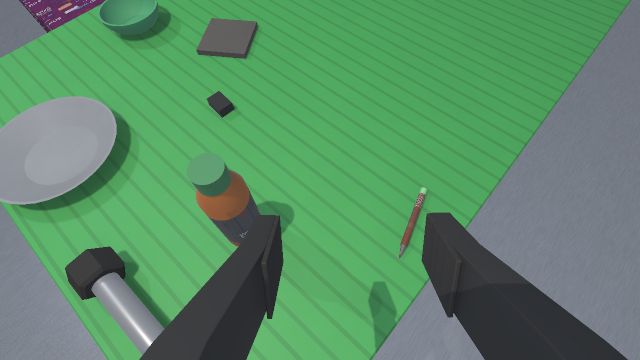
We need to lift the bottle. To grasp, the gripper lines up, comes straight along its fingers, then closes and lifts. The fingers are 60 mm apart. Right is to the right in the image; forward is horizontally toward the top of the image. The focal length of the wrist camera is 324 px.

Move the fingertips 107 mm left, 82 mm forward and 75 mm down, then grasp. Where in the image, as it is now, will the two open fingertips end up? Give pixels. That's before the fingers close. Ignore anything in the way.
[160, 167] and [238, 166]

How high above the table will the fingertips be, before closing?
123 mm

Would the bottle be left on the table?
No.

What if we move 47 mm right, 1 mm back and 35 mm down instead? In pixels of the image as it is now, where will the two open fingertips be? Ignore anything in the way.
[381, 261] and [499, 260]

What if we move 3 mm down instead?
[282, 241] and [422, 239]

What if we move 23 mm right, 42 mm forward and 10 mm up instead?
[333, 143] and [465, 141]

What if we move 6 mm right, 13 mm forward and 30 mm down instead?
[302, 233] and [417, 232]
